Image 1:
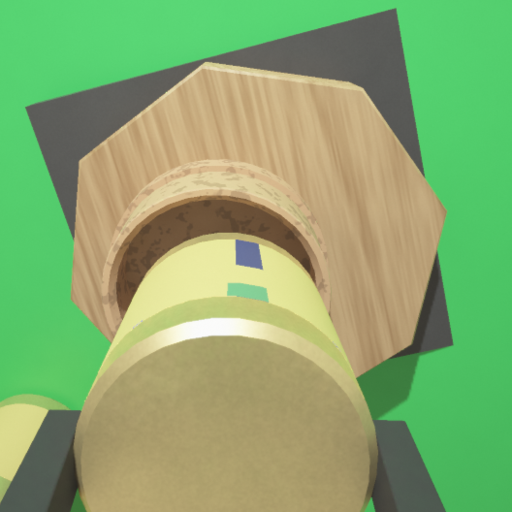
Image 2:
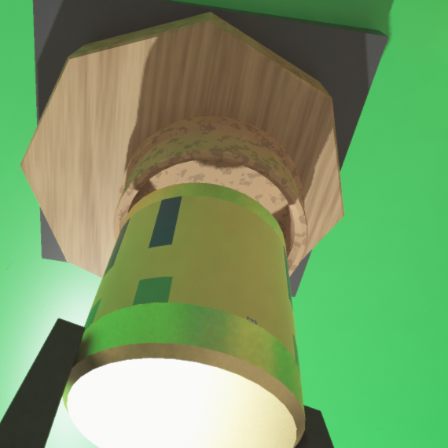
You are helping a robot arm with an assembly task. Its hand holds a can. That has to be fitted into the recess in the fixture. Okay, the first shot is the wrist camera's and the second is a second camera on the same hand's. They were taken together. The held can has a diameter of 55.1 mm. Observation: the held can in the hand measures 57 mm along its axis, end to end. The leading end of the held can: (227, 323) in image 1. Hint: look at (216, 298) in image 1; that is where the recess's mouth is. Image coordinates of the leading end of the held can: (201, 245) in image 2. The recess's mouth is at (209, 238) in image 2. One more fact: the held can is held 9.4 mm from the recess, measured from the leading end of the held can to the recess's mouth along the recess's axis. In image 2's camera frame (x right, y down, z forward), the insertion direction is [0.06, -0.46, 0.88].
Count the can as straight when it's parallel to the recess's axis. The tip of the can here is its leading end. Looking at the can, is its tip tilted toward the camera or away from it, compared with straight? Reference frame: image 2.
toward
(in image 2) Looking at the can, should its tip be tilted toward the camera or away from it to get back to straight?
away
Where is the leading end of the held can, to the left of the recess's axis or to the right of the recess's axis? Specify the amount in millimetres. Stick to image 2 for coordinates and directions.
left, 2.4 mm
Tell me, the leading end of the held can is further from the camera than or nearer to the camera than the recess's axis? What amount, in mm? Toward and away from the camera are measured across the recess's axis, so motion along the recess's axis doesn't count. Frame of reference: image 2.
nearer, 3.9 mm
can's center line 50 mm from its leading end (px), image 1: (225, 441)
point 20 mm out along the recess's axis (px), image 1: (213, 335)
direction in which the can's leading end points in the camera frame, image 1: [0.00, -0.15, 0.99]
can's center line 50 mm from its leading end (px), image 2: (183, 393)
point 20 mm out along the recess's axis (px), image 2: (207, 276)
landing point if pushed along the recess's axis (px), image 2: (202, 228)
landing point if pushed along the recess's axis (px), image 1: (228, 306)
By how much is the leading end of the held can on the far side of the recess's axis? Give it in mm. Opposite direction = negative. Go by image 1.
2.5
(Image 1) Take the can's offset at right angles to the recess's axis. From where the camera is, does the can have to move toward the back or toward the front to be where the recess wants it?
front
